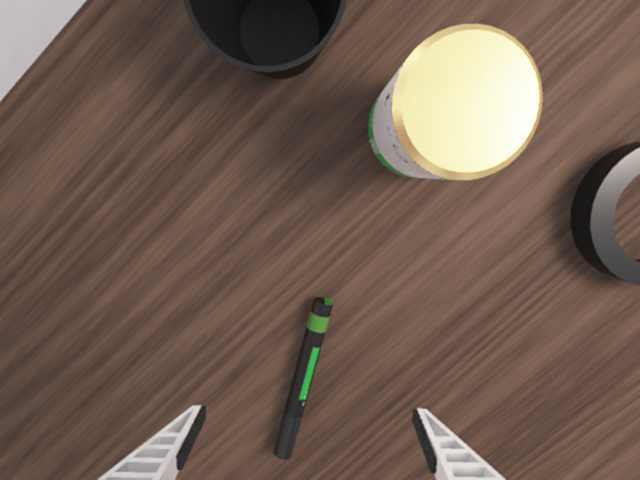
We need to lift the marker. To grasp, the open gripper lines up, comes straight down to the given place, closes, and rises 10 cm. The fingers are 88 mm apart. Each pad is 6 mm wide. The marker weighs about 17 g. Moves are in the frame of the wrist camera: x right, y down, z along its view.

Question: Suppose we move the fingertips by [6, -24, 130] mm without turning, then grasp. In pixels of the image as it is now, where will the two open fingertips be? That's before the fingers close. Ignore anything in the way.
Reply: [263, 305] and [379, 306]

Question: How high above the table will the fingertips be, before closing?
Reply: 24 mm

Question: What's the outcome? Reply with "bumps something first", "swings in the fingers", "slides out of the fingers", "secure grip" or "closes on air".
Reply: closes on air

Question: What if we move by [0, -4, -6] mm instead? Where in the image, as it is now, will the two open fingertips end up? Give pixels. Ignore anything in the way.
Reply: [202, 407] and [415, 410]

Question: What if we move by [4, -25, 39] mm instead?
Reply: [235, 332] and [402, 334]

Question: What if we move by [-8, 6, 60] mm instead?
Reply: [222, 378] and [374, 380]
